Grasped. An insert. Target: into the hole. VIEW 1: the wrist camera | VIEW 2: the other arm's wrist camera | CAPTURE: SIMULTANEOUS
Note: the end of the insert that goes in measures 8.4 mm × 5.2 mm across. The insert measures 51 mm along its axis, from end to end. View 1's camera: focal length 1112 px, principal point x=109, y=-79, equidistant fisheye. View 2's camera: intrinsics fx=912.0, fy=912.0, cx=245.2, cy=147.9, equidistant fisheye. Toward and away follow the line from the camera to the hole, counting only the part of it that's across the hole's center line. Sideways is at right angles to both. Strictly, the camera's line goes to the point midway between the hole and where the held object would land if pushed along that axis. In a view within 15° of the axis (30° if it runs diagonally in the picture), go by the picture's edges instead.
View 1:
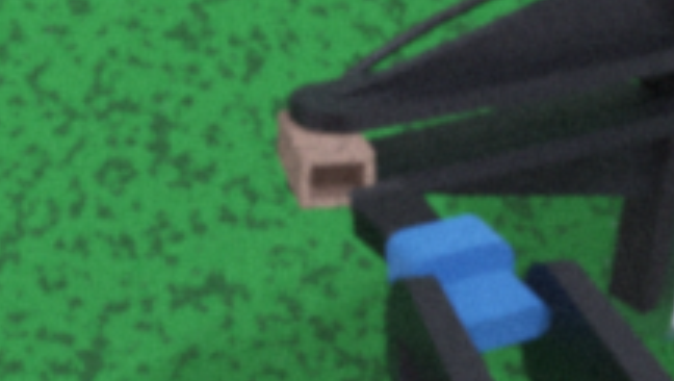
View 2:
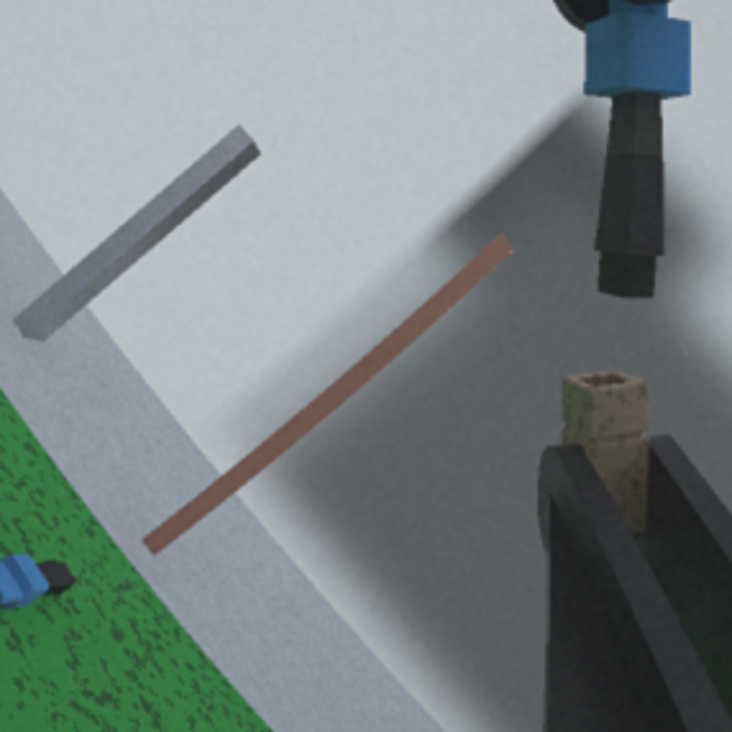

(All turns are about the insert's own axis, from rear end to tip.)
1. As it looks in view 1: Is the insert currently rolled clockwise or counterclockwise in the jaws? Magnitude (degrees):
Counterclockwise, 7 degrees
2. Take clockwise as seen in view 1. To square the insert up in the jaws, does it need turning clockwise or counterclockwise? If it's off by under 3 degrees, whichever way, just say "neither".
Clockwise
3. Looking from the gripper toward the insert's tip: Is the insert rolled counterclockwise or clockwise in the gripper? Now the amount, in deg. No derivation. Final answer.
Counterclockwise, 7 degrees
